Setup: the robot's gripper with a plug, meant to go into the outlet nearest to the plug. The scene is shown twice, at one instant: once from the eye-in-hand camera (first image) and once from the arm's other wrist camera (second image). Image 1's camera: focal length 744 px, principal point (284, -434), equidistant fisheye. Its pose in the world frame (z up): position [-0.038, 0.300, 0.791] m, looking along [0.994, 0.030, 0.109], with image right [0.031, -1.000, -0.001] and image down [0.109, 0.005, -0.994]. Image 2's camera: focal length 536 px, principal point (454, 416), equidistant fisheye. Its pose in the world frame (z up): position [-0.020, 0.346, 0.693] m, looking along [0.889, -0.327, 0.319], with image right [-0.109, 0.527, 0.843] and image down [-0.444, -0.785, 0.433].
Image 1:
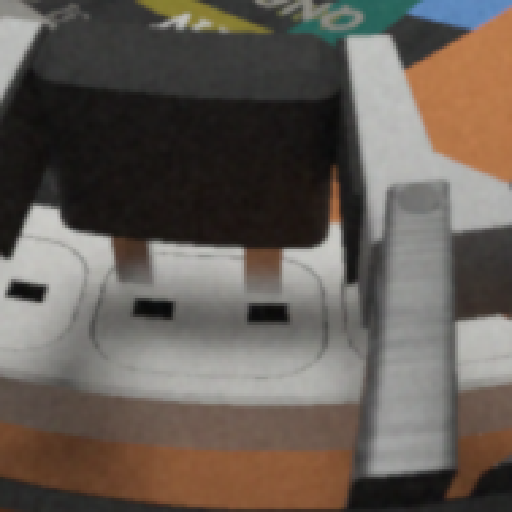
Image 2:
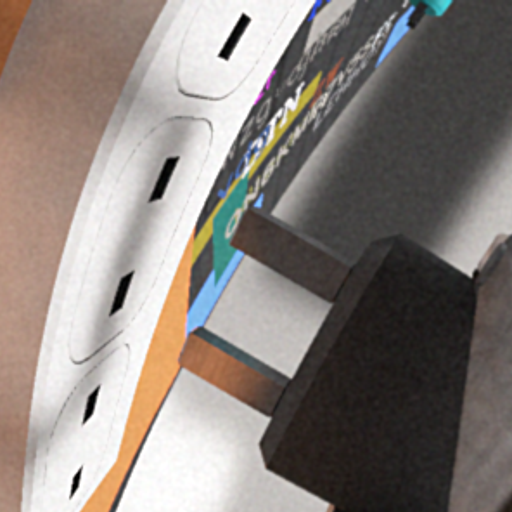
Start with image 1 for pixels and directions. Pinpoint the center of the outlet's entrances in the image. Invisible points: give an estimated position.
(210, 312)

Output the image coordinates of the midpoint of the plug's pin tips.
(200, 283)

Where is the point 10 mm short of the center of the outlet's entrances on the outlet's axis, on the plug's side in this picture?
(208, 283)

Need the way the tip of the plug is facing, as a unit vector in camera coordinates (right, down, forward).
[-0.02, 1.00, -0.02]

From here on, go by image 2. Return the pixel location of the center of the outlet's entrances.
(140, 237)

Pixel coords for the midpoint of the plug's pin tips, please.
(211, 285)

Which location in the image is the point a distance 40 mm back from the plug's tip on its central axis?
(426, 410)

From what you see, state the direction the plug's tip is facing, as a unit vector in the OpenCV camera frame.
[-0.84, -0.49, -0.25]

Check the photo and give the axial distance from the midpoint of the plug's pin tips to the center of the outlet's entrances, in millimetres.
17 mm

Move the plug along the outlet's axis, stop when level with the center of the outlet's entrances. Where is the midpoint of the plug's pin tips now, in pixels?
(125, 241)

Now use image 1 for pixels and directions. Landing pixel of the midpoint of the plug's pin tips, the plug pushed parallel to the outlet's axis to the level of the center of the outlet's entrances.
(205, 333)

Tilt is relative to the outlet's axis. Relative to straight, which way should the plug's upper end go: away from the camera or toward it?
Its upper end should go away from the camera.

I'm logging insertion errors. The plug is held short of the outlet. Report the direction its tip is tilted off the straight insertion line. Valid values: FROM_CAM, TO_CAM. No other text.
FROM_CAM

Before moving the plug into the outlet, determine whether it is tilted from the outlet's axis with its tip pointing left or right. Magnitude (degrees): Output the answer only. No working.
0 degrees

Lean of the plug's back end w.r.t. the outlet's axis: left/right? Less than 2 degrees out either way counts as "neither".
neither

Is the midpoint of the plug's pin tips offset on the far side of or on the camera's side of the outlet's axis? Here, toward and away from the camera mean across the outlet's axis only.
Camera's side

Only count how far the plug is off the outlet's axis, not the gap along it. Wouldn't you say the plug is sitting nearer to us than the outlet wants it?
Yes

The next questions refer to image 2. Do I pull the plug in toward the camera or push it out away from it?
Push it out away from the camera, 6 mm.

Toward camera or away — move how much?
6 mm away from the camera.

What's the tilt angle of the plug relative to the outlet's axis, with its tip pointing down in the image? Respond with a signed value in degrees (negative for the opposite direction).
-3

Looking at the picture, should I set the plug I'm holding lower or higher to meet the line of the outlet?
higher

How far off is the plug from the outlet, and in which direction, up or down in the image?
2 mm down
